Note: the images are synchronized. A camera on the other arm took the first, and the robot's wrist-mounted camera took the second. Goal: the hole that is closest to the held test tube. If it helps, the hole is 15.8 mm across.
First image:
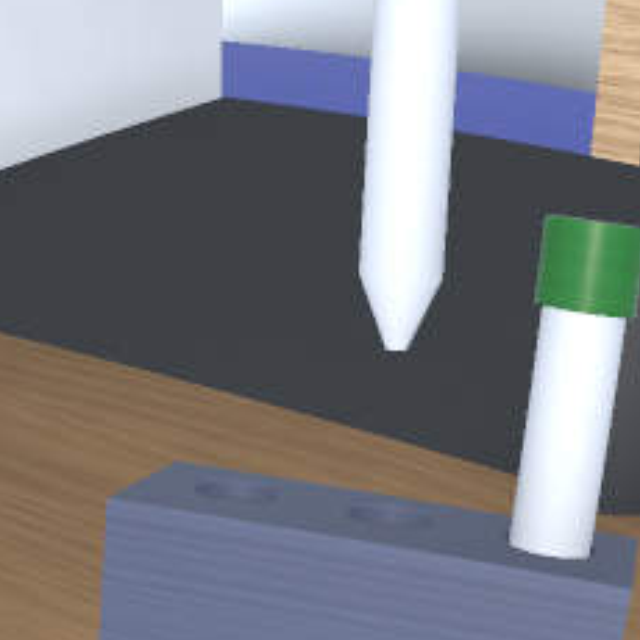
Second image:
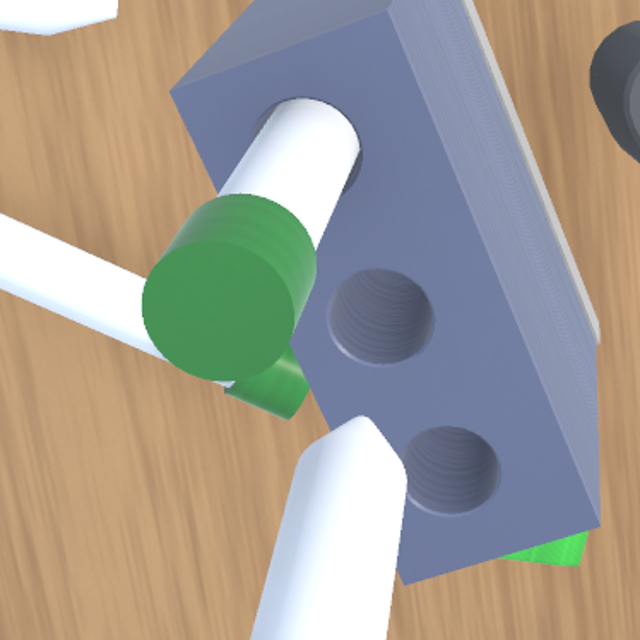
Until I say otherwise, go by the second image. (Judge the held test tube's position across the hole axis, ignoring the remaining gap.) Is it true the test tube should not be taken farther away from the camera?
Yes
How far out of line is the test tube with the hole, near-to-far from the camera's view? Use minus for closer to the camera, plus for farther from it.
+1.9 mm
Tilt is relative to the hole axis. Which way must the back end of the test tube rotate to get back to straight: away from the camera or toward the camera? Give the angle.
Toward the camera, 2°
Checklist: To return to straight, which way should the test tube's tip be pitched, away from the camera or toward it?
The tip should be pitched 2° away from the camera.
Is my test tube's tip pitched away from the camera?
No.
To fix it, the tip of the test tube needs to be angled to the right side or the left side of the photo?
It needs to be angled to the right side.
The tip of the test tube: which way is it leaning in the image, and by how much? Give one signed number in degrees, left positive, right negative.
2°
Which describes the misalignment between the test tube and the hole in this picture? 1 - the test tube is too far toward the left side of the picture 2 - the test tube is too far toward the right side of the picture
2
